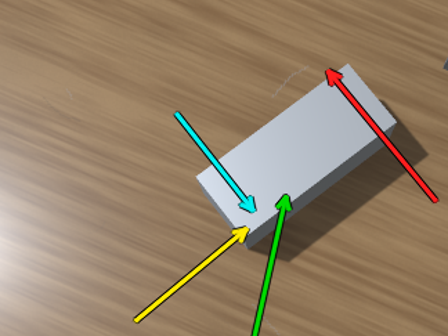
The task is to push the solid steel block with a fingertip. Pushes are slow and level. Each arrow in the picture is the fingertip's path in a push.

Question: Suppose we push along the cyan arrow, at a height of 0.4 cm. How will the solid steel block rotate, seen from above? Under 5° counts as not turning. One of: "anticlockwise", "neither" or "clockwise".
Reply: anticlockwise
